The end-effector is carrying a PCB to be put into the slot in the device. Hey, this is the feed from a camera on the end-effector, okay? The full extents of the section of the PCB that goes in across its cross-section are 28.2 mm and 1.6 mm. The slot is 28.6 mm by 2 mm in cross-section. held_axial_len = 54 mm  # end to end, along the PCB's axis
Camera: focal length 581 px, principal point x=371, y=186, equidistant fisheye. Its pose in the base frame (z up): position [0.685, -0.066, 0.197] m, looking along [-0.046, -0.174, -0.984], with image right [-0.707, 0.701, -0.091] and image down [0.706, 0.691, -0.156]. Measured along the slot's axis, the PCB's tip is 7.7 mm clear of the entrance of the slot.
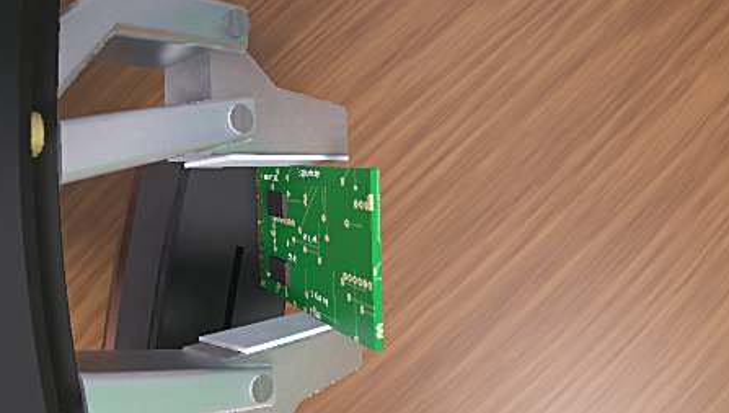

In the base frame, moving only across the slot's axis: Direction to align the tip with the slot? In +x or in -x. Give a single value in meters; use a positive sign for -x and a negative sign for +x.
-0.0167

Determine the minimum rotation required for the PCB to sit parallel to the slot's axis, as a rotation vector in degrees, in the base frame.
[1, -4, 3]

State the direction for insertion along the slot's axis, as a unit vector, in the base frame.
[0.36, -0.50, -0.79]

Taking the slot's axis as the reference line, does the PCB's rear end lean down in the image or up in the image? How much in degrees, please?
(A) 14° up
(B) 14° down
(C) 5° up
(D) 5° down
D

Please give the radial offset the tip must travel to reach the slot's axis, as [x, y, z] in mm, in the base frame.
[16.7, 10.8, 0.9]

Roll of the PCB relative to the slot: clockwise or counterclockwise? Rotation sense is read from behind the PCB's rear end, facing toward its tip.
Counterclockwise

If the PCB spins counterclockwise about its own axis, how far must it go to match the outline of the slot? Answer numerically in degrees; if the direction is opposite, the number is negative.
-15
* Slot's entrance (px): x=230, y=304
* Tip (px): x=261, y=225
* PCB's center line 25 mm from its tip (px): x=302, y=239
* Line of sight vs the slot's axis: 20°
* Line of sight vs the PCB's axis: 20°
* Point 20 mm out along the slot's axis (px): x=260, y=318
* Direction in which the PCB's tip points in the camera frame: [-0.49, -0.04, 0.87]
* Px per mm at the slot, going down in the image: 4.1
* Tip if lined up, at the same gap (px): x=241, y=308
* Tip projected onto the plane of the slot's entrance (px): x=249, y=225
